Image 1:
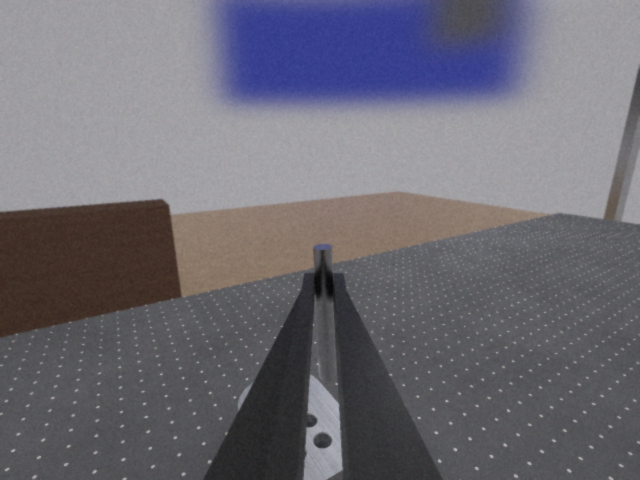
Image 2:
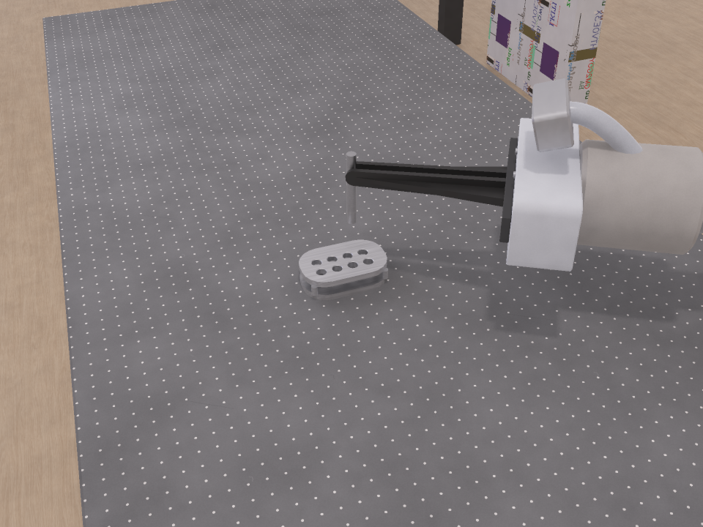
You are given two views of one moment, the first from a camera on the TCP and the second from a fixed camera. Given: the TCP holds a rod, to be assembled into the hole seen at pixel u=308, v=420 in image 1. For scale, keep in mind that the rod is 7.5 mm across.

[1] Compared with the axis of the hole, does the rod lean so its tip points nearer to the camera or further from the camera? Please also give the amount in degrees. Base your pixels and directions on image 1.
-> Further, 1.3°

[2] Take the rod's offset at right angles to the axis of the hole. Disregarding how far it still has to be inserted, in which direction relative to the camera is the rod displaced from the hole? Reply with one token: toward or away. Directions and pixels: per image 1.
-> toward

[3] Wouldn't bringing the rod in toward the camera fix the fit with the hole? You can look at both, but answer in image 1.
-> No

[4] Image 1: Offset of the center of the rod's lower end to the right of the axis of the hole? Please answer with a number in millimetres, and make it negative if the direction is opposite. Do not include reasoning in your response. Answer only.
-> 8.8

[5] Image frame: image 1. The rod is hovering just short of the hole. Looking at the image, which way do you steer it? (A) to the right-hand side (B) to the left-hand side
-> B

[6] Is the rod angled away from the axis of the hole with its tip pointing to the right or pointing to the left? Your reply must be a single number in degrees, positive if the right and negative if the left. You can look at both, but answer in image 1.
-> 1.6

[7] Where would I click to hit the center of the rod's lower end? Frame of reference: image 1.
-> (327, 375)

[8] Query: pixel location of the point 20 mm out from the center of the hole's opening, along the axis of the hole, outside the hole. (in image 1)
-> (307, 384)

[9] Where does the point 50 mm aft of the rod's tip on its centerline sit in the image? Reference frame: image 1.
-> (323, 271)

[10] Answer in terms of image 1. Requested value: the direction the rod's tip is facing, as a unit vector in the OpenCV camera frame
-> [0.03, 0.95, 0.30]

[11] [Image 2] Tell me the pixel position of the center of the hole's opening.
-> (347, 255)

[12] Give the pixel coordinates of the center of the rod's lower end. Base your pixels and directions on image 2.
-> (351, 221)

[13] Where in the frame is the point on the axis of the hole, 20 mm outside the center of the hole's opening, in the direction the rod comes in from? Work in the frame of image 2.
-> (346, 234)

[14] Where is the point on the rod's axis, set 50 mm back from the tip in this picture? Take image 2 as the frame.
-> (351, 166)

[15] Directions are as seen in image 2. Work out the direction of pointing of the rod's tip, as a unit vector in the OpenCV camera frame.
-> [0.01, 0.78, 0.63]

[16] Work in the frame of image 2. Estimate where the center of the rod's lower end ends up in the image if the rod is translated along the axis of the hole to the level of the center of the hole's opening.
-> (352, 249)

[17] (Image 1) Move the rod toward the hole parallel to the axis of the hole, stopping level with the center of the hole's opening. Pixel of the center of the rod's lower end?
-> (327, 423)

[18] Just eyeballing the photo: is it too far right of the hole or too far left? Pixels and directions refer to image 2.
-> It's too far right.

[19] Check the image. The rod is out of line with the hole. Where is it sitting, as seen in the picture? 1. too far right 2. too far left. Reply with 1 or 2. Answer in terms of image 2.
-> 1
